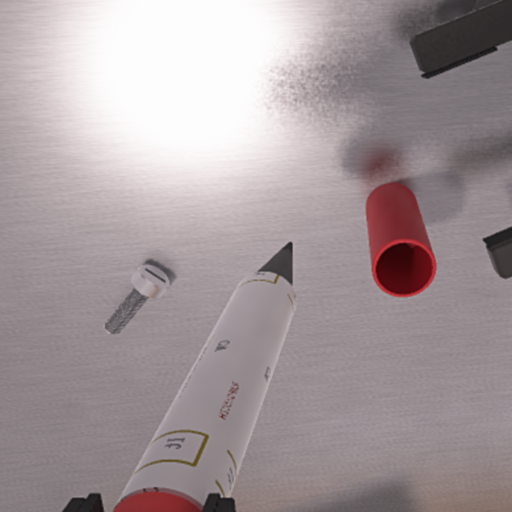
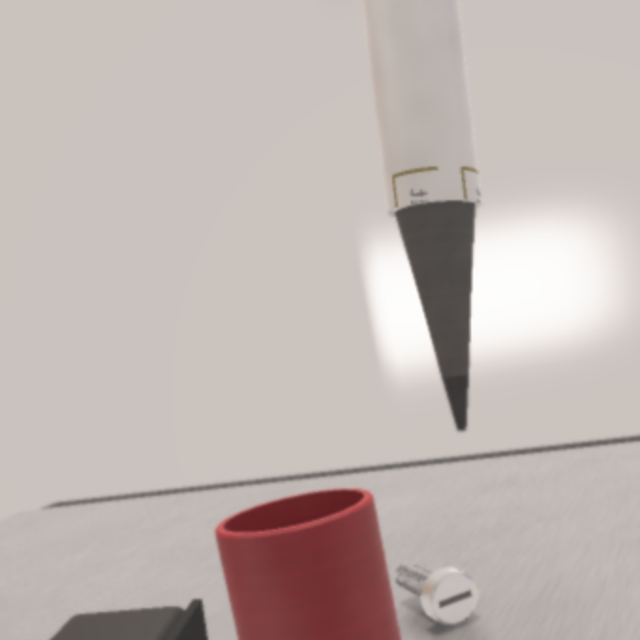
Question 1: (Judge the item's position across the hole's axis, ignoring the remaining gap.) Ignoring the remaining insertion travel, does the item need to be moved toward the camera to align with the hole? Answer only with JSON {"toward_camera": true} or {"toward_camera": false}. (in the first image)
{"toward_camera": false}
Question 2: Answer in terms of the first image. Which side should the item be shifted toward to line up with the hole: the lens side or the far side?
the far side
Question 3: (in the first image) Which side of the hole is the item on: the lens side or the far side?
the lens side
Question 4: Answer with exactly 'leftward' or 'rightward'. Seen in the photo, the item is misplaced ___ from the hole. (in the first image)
leftward
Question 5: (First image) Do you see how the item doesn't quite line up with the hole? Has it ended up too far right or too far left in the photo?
It's ended up too far left.
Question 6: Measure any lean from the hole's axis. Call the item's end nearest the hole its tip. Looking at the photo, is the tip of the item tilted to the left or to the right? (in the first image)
To the right.
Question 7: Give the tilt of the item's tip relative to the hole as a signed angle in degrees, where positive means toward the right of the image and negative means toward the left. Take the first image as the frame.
+6°
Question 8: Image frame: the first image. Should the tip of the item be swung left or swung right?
It should be swung left.
